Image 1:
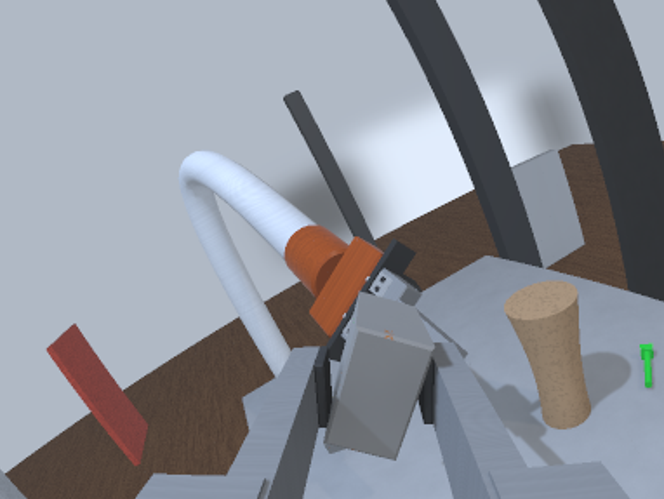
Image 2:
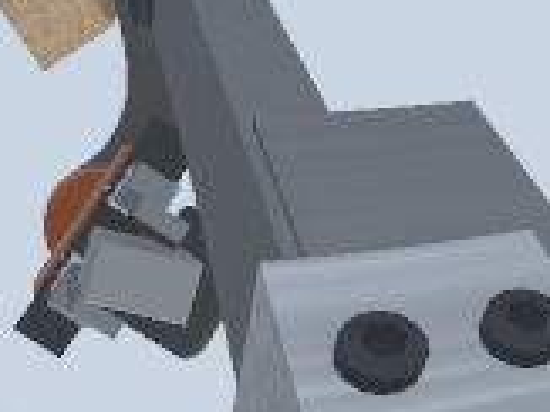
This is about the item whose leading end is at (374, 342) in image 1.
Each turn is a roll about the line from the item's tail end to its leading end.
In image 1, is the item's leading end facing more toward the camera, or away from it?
Away
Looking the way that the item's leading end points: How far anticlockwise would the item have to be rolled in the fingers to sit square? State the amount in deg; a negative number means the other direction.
18
